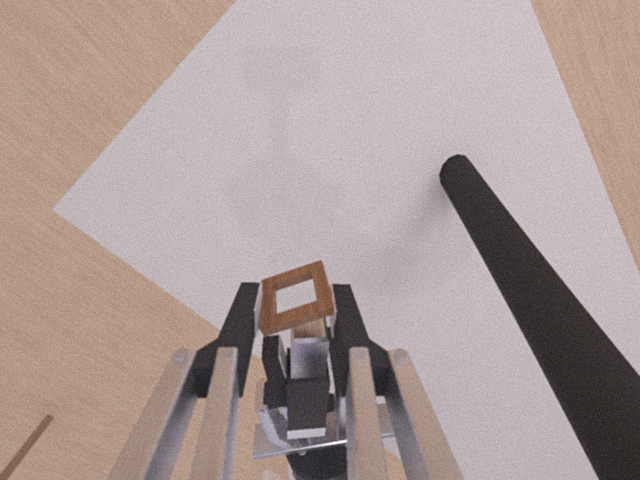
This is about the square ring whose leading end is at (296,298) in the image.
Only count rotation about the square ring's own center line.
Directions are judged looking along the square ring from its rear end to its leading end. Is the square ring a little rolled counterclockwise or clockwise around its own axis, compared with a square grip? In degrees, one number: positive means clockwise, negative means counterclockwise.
-6

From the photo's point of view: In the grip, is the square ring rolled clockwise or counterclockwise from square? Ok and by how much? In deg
Counterclockwise, 6 degrees

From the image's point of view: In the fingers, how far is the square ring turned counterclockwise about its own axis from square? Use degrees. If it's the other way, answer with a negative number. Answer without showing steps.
6
